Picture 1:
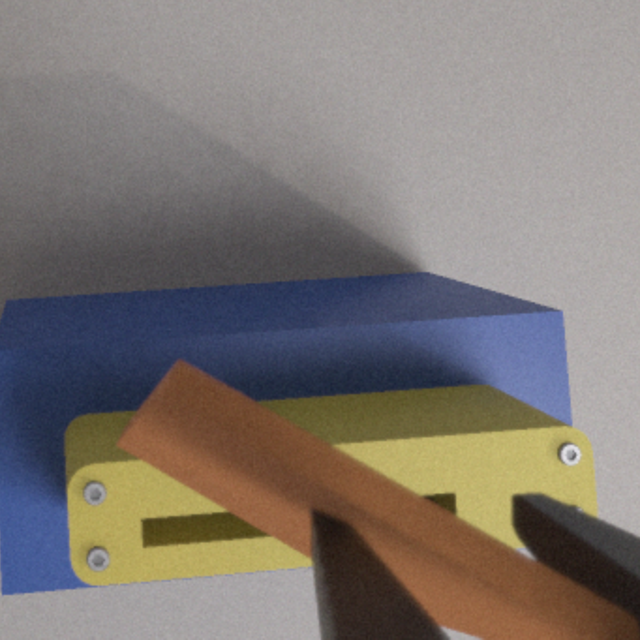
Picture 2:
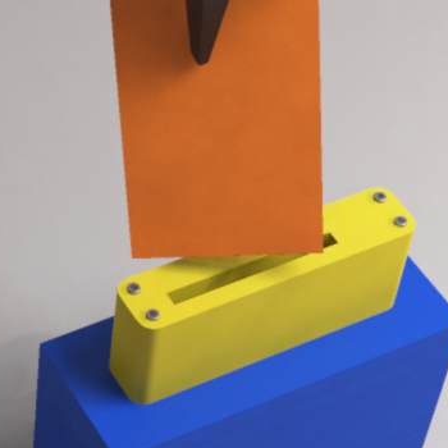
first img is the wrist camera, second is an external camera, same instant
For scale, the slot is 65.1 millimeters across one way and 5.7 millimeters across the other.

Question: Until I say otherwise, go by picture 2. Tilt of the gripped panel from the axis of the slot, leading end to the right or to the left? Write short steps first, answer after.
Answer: Leading end at [227, 253]
50 mm back along its center line: [220, 119]
If it were straight, that would be at [245, 145]
The difference has a component of 30.2 px to the left
At about 3.17 px/mm, that's 30.2 / 3.17 = 9.5 mm
Its back end leans asin(9.5 / 50) = 11° that way, so its leading end points to the right
So: Right
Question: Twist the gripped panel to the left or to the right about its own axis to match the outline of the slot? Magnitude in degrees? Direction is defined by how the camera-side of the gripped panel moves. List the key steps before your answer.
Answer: Across its leading end, its midline runs from [132, 255] to [323, 250]
Matched to the slot, that would run from [144, 283] to [307, 223]
So it's rolled about 33° to the left
So: 33° right
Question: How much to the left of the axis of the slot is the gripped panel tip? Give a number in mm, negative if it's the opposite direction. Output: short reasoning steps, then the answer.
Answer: Leading end at [227, 253], slot at [253, 267]
Gap along the axis ≈ 8.1 mm
Pushed straight in, it lands at [224, 269]
Its miss has a component of 28.4 px to the left
Scale that way ≈ 2.98 px/mm
Offset = 28.4 / 2.98 = 9.5 mm
So: +9.5
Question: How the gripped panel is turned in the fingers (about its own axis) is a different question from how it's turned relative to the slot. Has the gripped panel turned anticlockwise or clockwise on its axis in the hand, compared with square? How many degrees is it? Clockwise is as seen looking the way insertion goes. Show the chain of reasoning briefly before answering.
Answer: Across its leading end, its midline runs from [132, 255] to [323, 250]
Square in the fingers, that would run from [143, 282] to [308, 224]
So it's rolled about 32° clockwise
So: 32° clockwise
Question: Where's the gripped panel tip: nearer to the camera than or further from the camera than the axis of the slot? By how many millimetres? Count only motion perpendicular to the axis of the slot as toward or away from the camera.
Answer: 2.9 mm nearer
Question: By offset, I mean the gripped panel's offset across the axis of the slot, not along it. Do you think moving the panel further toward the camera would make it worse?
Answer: Yes
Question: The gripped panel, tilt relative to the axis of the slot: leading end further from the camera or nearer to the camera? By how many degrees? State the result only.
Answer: 15° nearer
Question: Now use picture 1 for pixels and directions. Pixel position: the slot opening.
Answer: [301, 519]
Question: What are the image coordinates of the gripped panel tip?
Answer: [263, 518]
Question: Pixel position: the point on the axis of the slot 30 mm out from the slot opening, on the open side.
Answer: [343, 579]
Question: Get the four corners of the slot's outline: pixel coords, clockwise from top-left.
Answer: [141, 518], [455, 492], [457, 520], [142, 547]
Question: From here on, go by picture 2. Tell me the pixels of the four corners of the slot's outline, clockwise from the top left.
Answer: [165, 293], [329, 232], [338, 243], [174, 305]
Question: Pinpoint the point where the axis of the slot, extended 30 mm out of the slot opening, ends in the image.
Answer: [265, 206]
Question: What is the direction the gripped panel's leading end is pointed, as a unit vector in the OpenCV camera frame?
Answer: [0.10, 0.82, 0.56]
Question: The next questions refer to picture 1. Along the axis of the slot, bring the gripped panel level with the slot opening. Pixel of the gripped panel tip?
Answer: [255, 504]
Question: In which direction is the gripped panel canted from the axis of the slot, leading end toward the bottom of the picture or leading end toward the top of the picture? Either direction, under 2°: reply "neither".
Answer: Down
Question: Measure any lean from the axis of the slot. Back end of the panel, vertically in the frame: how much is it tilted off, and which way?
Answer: 18°, up
